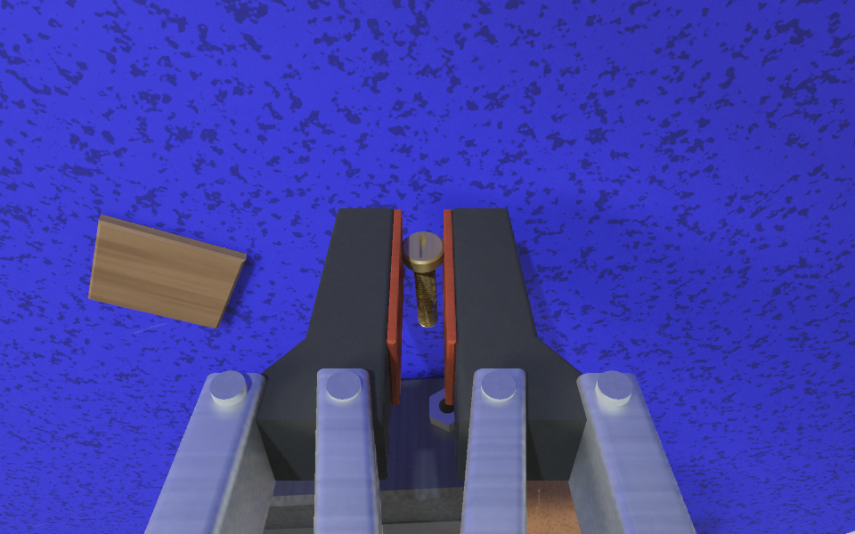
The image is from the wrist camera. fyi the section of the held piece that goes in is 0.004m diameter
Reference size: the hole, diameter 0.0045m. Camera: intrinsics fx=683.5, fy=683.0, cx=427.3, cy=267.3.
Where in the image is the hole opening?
[447, 405]
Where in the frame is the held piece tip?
[428, 319]
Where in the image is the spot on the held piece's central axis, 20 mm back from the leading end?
[423, 254]
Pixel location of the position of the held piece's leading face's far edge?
[426, 311]
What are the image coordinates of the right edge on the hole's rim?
[456, 403]
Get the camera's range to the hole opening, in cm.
17.3 cm
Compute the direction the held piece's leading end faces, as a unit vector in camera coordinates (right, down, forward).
[0.04, 0.63, 0.77]
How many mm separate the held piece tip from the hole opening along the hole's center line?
41.3 mm
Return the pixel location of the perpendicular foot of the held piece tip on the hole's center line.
[429, 307]
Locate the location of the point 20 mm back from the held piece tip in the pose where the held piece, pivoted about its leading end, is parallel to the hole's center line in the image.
[415, 254]
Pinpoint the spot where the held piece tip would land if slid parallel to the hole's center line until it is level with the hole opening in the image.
[447, 416]
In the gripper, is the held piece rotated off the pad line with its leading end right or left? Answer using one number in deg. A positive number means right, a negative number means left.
3
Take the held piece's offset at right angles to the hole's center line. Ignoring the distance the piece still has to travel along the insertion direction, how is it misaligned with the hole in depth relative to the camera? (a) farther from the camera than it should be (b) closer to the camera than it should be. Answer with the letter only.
b
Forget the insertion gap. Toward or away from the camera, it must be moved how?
Away from the camera
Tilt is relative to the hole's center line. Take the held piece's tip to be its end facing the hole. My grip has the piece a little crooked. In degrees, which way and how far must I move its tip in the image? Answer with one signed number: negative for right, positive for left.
-4°
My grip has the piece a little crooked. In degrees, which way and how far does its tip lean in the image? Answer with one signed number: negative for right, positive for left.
4°
